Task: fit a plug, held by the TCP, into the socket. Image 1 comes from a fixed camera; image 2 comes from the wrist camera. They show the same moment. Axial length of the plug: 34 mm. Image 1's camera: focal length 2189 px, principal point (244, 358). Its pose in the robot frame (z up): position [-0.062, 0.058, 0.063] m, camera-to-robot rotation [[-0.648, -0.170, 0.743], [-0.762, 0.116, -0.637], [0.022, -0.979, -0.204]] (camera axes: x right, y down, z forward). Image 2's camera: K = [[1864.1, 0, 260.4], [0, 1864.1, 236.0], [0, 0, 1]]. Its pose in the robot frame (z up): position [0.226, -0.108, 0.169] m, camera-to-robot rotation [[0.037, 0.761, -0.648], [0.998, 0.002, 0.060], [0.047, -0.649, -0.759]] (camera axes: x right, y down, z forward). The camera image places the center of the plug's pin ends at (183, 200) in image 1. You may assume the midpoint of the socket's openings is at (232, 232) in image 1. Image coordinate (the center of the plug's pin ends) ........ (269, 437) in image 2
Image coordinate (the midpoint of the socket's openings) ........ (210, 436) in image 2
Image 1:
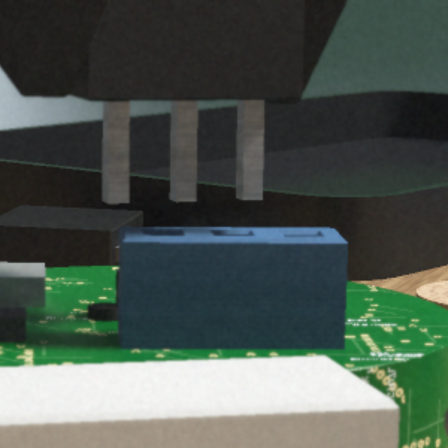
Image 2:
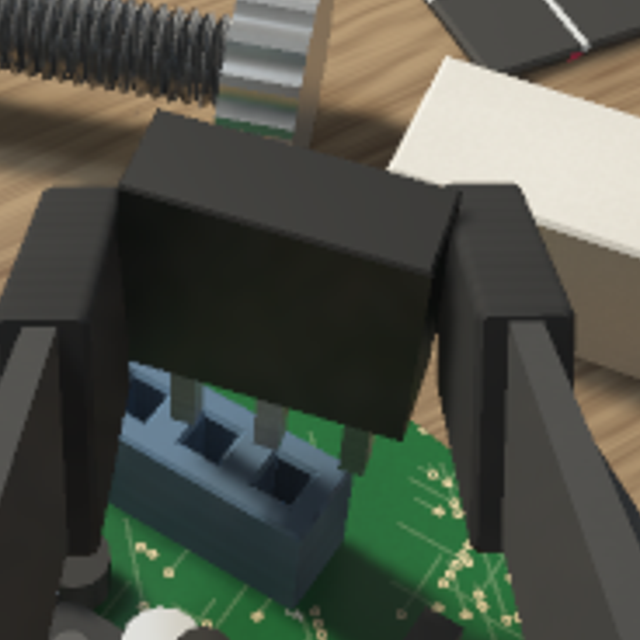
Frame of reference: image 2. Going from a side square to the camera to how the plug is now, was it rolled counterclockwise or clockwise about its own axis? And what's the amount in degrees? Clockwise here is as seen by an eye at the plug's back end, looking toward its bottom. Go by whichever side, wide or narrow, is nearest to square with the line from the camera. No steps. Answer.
Clockwise, 14°
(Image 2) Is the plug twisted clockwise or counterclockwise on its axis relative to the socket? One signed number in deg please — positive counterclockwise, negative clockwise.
+14
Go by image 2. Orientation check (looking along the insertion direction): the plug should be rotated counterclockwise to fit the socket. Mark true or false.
False
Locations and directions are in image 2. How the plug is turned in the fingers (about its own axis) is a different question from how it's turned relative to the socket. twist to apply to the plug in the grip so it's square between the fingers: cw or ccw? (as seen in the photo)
ccw
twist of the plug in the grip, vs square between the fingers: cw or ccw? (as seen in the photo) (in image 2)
cw
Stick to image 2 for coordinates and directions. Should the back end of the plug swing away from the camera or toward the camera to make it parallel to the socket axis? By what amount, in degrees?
Away, 1°
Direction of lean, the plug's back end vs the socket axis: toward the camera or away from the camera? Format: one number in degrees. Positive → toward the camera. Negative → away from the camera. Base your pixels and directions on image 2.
+1
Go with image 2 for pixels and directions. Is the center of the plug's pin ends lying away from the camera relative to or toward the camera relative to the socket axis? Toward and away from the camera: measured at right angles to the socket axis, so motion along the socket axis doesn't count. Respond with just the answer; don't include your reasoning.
Toward
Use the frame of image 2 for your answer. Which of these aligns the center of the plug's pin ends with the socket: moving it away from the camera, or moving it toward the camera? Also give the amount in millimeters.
Away, 2 mm
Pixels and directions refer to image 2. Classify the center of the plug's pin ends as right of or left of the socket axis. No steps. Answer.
Right
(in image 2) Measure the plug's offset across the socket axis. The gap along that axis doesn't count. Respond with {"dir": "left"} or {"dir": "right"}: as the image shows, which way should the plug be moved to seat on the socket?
{"dir": "left"}
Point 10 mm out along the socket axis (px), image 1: (233, 145)
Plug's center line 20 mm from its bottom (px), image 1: (185, 22)
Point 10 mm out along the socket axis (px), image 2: (213, 372)
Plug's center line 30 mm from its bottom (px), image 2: (287, 223)
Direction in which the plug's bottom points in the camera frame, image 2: [-0.04, 0.64, 0.77]
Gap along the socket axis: 4 mm
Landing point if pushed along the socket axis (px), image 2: (267, 460)
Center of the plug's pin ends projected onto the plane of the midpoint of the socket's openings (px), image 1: (182, 233)
